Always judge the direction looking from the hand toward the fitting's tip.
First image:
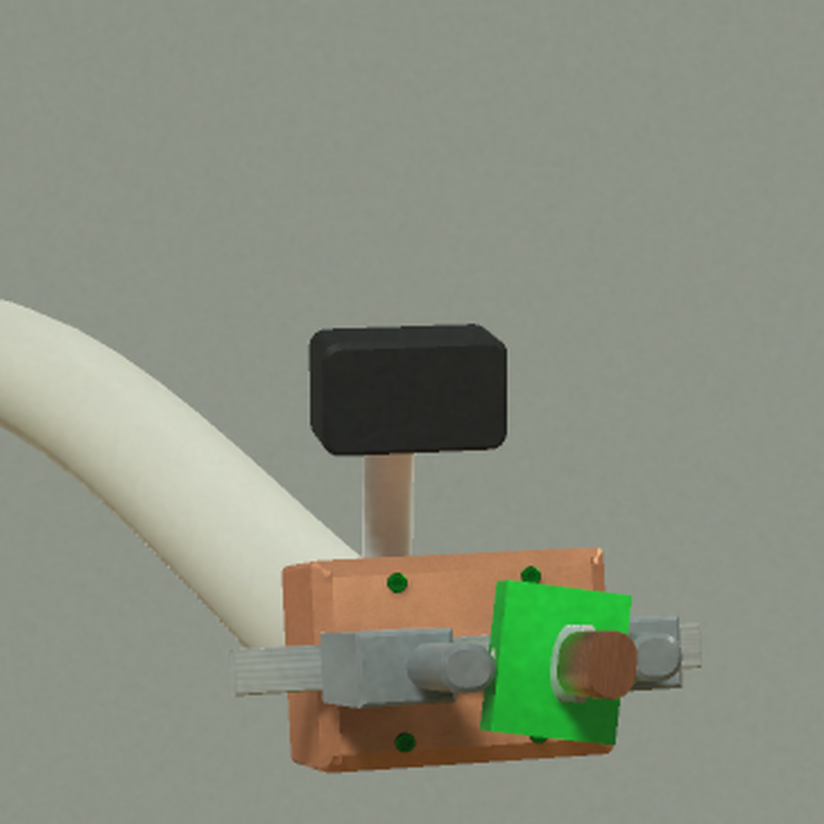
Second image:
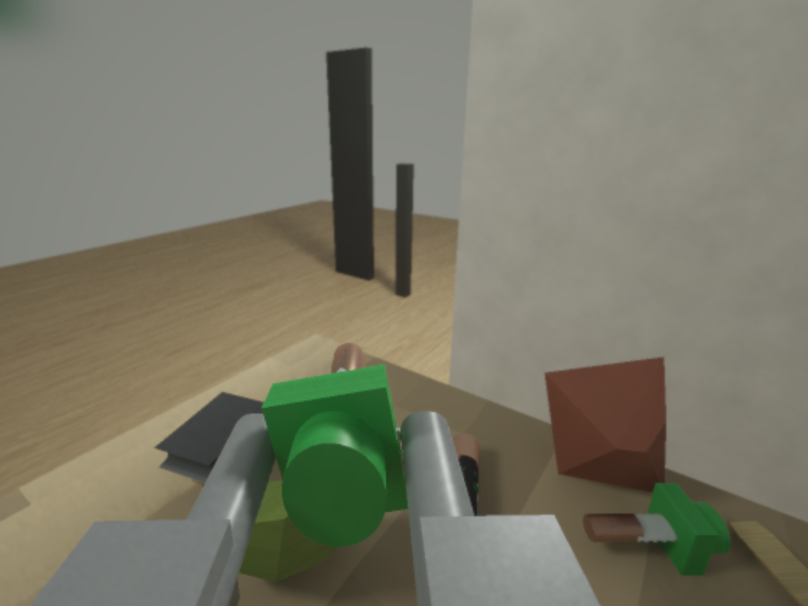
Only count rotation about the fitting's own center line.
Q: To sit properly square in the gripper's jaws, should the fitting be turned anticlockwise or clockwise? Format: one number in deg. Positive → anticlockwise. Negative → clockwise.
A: -10
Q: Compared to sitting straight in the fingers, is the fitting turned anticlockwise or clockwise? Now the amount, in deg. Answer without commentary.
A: anticlockwise, 10 deg
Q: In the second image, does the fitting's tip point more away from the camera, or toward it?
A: away
